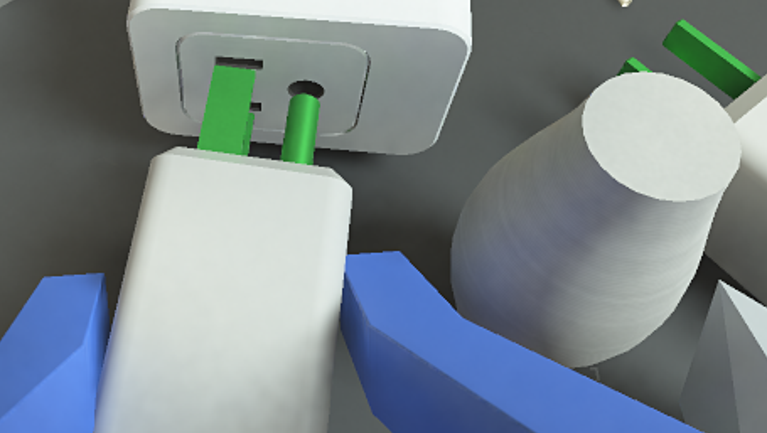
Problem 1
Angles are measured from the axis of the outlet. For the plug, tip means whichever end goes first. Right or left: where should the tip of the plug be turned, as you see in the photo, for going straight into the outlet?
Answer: left
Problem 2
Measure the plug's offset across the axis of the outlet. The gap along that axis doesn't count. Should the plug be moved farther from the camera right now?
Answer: Yes
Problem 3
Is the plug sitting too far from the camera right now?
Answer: No
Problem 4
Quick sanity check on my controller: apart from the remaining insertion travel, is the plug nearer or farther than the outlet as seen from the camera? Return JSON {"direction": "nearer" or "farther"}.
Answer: {"direction": "nearer"}
